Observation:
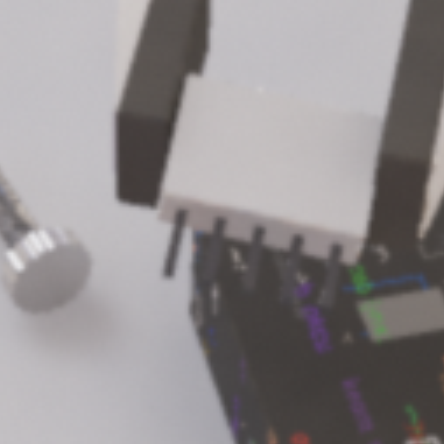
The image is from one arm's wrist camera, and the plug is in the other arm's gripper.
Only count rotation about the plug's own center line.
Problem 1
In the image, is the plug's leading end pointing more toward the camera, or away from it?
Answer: Toward
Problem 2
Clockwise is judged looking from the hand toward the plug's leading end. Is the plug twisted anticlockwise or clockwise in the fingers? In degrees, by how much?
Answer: Anticlockwise, 7°
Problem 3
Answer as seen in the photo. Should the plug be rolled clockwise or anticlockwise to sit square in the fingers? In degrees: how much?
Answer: Anticlockwise, 7°
